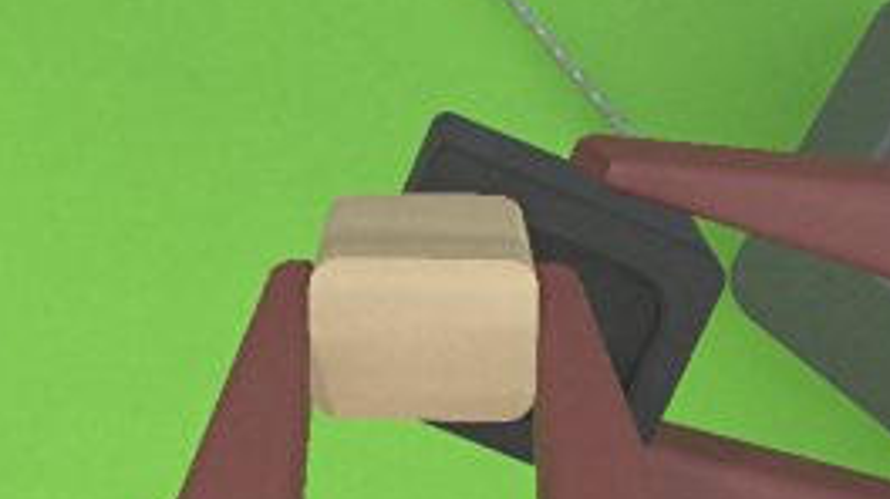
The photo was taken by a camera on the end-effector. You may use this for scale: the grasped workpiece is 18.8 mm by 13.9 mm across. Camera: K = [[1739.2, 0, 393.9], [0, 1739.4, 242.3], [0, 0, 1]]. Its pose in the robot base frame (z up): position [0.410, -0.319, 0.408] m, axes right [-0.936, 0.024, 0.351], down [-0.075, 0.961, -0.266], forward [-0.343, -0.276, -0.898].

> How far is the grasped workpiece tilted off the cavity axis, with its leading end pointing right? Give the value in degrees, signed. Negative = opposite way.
0
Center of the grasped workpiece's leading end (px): (424, 264)
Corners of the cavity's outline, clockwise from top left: (460, 202), (677, 290), (601, 451), (389, 367)
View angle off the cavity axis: 18°
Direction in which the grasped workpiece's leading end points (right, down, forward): [0.02, -0.24, 0.97]
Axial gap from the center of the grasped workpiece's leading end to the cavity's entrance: 3.1 mm
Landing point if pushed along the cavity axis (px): (424, 256)

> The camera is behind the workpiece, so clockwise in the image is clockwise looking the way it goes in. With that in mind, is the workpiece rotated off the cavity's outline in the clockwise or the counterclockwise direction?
It's rotated off in the counterclockwise direction.

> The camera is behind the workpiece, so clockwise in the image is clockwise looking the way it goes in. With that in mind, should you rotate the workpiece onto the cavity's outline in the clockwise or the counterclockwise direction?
Rotate it in the clockwise direction.

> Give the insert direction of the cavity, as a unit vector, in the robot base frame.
[-0.34, -0.51, -0.80]
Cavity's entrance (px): (532, 329)

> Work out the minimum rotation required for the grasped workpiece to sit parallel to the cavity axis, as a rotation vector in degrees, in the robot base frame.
[0, 0, 0]
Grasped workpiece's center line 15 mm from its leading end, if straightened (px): (422, 309)

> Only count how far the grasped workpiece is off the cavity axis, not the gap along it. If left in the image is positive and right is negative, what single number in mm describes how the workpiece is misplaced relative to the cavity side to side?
+10.0 mm

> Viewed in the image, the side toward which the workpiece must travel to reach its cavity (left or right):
Right

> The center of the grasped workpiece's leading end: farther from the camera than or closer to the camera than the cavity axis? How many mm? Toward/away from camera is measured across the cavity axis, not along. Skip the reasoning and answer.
8.4 mm closer

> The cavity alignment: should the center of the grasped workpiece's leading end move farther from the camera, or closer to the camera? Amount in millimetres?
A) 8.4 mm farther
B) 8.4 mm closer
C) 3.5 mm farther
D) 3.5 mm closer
A

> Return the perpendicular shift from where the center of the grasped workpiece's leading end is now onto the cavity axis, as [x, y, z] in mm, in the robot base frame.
[-11.1, 6.8, 0.4]
